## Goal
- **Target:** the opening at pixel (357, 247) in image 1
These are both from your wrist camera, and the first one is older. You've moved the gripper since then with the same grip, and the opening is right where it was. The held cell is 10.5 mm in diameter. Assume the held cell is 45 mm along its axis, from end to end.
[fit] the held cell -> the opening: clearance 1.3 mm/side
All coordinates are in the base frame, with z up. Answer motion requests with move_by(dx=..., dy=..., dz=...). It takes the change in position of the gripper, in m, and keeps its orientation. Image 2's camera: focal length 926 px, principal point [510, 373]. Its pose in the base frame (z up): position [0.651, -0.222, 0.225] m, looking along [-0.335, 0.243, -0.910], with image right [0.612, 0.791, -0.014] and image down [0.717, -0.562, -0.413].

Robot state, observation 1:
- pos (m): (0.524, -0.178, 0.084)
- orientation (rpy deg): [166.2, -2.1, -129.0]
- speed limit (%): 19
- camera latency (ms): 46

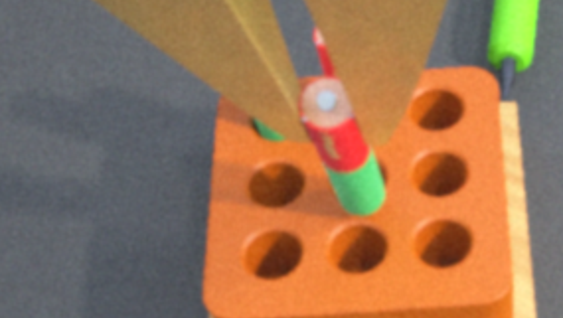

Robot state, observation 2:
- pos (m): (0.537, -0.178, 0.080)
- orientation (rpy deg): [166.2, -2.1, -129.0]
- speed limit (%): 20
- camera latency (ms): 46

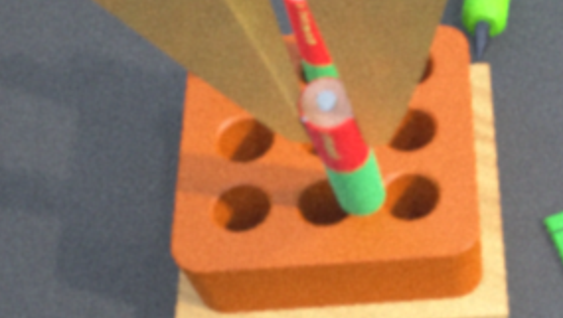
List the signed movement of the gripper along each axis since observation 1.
(0.013, 0.000, -0.004)
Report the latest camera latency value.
46 ms
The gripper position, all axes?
(0.537, -0.178, 0.080)
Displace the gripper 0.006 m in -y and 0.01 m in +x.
move_by(dx=0.010, dy=-0.006, dz=0.000)
